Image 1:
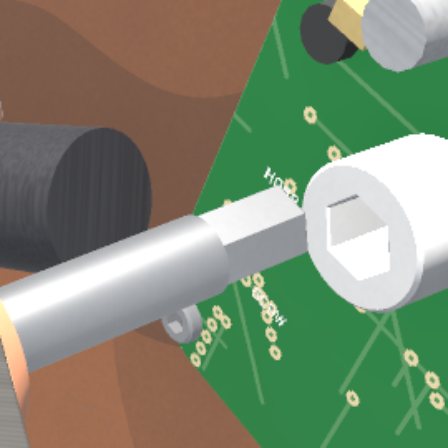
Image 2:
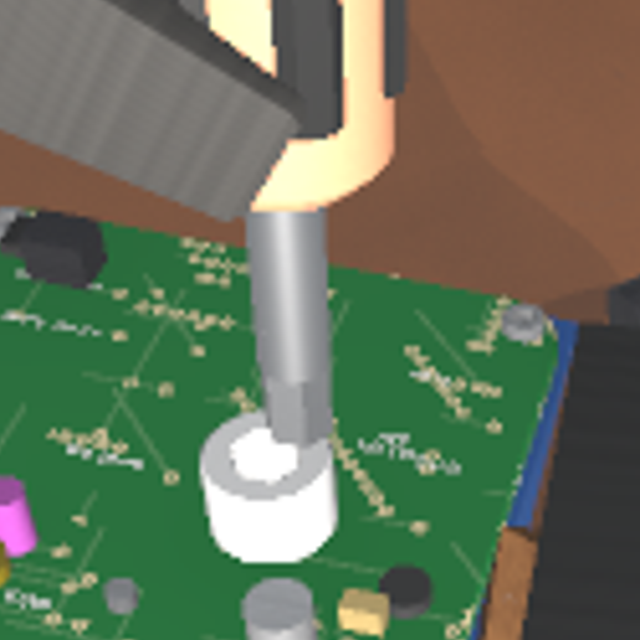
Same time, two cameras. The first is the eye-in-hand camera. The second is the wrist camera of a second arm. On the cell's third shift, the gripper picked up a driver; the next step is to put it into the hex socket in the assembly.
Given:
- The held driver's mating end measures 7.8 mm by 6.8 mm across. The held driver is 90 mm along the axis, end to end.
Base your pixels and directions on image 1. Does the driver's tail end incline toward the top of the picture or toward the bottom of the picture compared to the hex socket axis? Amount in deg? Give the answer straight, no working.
down, 1°
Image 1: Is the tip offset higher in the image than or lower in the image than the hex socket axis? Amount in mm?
higher, 3.8 mm
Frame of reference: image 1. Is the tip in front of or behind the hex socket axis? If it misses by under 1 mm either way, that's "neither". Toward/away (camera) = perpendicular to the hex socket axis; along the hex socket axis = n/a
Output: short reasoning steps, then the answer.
Image 1: tip at (284, 221), hex socket at (357, 237)
Image 2: tip at (299, 428), hex socket at (266, 454)
Let g be the gap along the axis, d the offset away from image 1's camera, and s the offset downward in image 1
s ≈ -3.8 mm
In image 1 it looks 5.5 mm out along the axis: 0.74 g + 0.67 d + 0.01 s = 5.5
In image 2 it looks 3.9 mm across the axis (right is positive): 0.82 d - 0.57 s = 3.9
Solving: g = 5.6 mm, d = 2.1 mm
Answer: behind
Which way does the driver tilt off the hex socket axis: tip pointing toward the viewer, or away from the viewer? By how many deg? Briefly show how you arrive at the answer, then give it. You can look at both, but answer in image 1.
If it were straight, the driver would be seen about 50° from end-on
It's seen about 53° from end-on
Its tail end leans 53 - 50 = 3° away from the viewer, so its tip points toward the viewer
Answer: toward, 3°
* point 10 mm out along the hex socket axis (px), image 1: (277, 267)
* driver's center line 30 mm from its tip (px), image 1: (20, 327)
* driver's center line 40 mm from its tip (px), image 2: (277, 112)
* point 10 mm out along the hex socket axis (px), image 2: (258, 391)
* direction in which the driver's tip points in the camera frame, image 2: [-0.09, 0.70, 0.71]
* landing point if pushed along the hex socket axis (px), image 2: (302, 462)
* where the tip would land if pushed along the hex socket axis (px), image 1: (326, 206)
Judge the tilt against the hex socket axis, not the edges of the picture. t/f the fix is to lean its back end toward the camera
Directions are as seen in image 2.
true
